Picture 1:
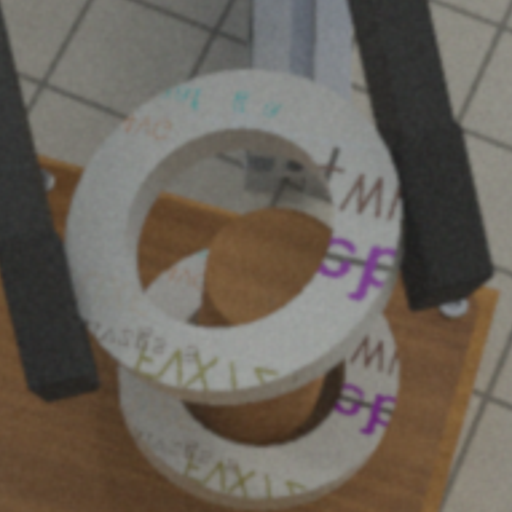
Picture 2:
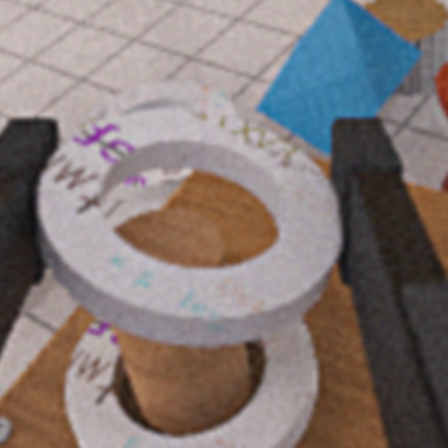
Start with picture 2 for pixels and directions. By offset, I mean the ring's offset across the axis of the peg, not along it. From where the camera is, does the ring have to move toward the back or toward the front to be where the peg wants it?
back

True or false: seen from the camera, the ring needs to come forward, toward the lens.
False

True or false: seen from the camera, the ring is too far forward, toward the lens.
True

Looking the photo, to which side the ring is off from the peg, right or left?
Right

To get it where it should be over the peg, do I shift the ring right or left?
left

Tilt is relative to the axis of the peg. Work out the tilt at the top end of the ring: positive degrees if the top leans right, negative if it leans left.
+17°
